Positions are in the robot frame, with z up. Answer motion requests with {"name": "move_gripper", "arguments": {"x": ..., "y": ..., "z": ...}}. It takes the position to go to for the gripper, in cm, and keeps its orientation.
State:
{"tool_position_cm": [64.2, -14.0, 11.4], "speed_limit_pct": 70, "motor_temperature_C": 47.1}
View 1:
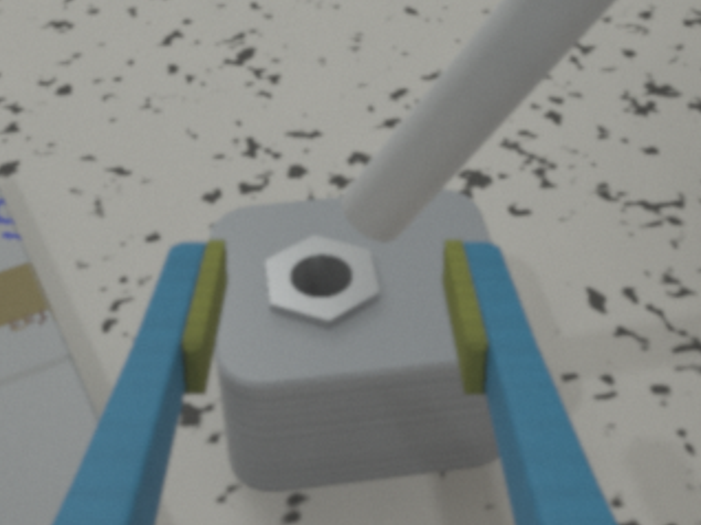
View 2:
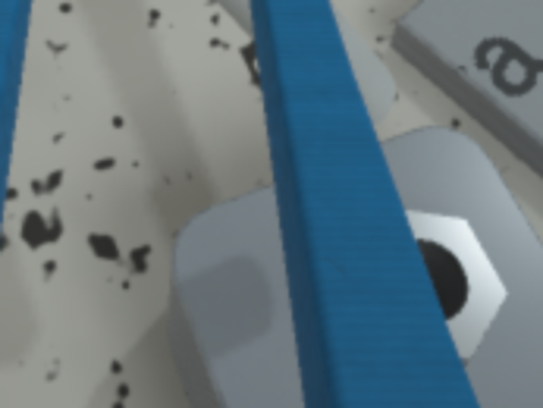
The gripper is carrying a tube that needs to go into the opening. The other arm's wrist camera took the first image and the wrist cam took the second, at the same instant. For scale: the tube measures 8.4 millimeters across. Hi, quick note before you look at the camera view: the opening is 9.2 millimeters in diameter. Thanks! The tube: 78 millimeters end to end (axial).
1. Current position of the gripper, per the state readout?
[64.2, -14.0, 11.4]

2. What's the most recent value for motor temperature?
47.1 C

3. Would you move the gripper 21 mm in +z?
{"name": "move_gripper", "arguments": {"x": 64.2, "y": -14.0, "z": 13.5}}
